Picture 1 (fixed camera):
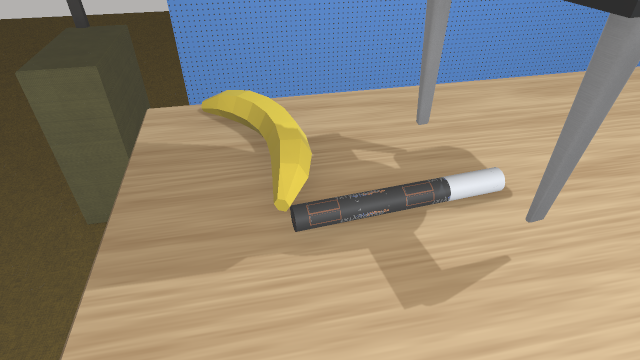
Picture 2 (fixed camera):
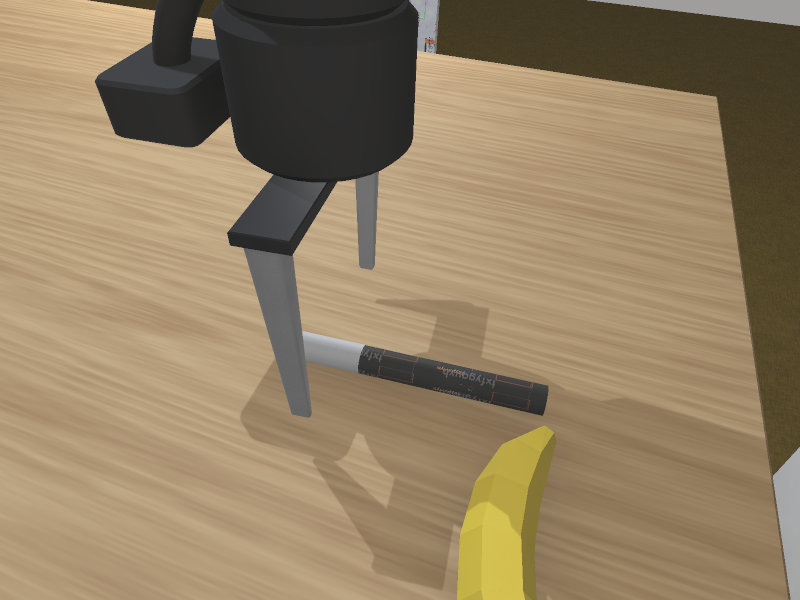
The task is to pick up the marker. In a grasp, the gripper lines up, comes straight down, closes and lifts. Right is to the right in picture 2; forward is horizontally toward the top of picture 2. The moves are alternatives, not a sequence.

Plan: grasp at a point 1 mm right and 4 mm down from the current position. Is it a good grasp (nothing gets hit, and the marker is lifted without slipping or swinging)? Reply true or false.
false

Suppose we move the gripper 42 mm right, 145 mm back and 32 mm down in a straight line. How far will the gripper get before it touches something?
About 60 mm

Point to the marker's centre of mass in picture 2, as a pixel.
(414, 371)

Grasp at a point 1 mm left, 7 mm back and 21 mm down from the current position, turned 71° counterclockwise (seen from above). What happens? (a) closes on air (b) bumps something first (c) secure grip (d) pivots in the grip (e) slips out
e

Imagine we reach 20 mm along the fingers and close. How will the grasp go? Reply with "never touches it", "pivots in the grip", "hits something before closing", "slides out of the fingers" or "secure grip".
secure grip

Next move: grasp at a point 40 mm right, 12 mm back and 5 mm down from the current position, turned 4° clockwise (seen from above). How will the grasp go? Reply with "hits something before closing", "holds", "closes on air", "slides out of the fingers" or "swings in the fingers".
closes on air

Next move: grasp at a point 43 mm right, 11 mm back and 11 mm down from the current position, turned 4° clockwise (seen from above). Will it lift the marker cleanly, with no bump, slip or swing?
No

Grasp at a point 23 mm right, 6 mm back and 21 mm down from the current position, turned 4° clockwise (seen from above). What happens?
It's held firmly, and lifts cleanly.

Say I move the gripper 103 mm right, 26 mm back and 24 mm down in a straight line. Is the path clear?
No

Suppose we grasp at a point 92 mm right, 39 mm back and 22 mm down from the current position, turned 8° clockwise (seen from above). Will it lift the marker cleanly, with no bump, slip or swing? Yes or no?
No

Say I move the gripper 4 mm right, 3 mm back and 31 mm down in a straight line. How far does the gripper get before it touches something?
About 27 mm
